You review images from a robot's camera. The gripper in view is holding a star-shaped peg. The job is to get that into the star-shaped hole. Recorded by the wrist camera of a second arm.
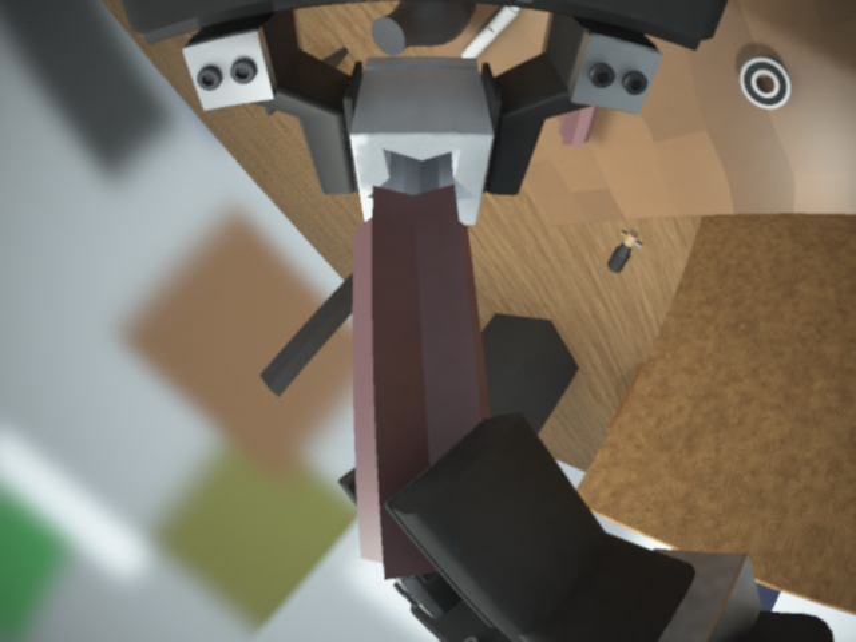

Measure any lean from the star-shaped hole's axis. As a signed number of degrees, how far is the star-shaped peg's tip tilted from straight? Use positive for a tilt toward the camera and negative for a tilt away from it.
+3°
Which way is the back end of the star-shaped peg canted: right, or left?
It's canted right.
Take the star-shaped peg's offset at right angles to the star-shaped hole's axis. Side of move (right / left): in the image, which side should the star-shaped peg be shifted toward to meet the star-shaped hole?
Right
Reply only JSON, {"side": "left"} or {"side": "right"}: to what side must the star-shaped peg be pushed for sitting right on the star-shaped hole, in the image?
{"side": "right"}
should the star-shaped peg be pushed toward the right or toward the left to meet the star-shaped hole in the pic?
toward the right
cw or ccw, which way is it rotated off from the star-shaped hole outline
cw
